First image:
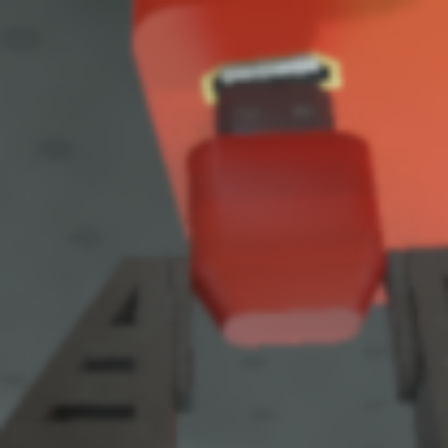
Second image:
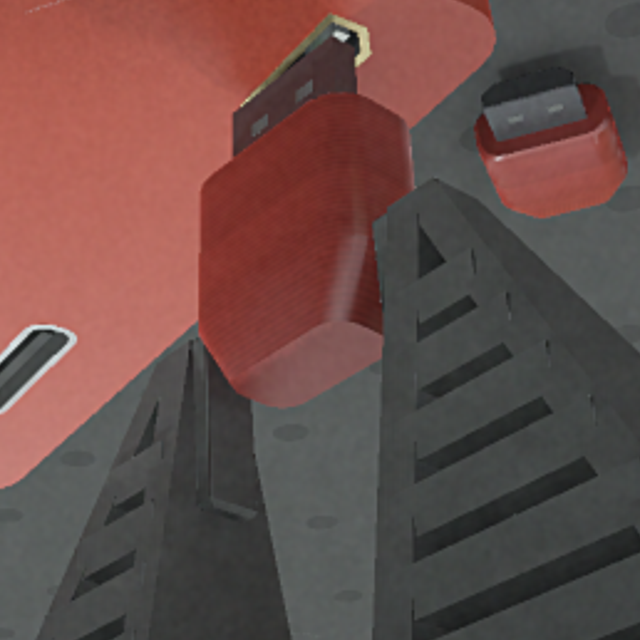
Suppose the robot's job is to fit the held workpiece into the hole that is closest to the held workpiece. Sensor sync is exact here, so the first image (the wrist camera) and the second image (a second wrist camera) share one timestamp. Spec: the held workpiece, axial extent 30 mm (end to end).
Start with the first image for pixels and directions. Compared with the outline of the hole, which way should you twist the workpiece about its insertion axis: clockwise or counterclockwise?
Twist it counterclockwise.

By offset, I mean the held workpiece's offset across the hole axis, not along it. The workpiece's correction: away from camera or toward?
Toward the camera.

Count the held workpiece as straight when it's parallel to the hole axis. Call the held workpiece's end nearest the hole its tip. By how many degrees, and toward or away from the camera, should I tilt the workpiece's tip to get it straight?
3 degrees, away from the camera.

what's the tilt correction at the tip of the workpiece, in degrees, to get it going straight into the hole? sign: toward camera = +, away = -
-3°

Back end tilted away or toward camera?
away
